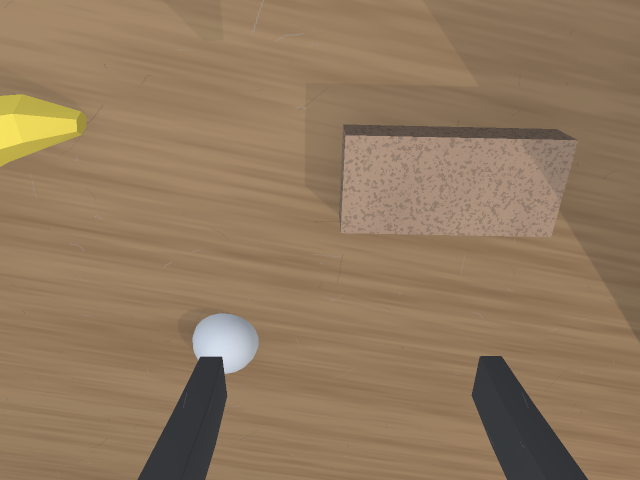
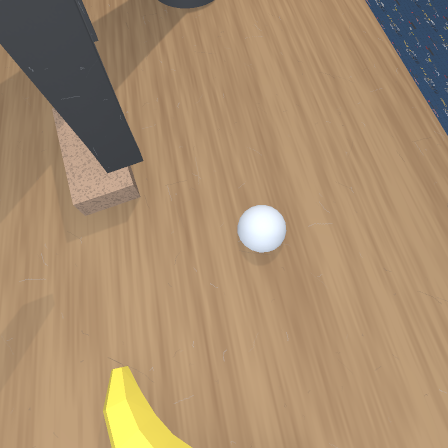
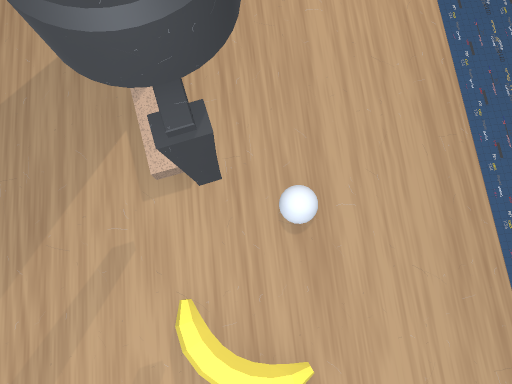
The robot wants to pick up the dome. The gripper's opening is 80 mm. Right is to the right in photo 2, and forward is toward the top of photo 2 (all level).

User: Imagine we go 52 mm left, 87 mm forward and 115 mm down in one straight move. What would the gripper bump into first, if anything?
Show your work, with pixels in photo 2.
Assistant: Path of the gripper's tip: (100, 94) to (109, 120)
Height above the table: 106 mm to -9 mm
After 115 mm, a finger hits the box at (112, 161).
Answer: The box
